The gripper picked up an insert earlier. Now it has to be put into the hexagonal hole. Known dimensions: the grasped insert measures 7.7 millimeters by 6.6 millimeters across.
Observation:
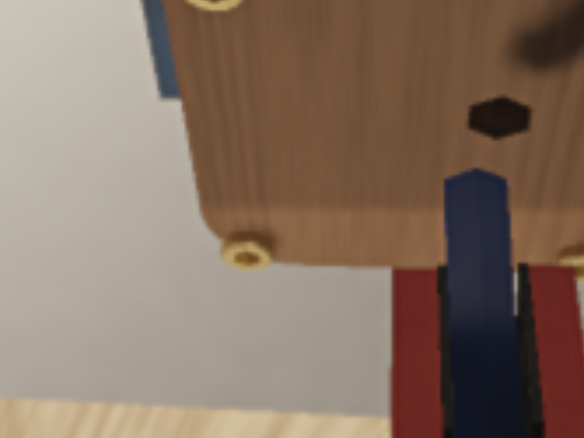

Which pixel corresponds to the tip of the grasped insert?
[475, 188]
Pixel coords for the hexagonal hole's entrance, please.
[500, 118]
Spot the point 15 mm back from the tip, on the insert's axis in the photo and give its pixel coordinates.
[481, 308]
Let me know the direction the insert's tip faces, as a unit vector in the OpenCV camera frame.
[-0.06, -0.84, 0.54]
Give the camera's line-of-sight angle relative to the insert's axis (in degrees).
52
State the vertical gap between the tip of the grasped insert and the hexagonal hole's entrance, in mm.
12
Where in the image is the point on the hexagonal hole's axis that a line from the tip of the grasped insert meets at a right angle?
[501, 209]
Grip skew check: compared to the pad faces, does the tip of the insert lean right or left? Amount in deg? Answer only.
0°
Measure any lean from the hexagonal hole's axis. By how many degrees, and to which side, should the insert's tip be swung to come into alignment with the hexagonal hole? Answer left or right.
2 degrees, right
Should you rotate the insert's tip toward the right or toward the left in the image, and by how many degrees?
Toward the right, 2°
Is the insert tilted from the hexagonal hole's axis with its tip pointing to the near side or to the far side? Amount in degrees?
4° to the far side
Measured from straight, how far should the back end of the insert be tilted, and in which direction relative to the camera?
4°, away from the camera
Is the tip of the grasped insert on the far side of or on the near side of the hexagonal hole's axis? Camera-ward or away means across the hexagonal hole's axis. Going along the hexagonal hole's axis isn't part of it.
near side
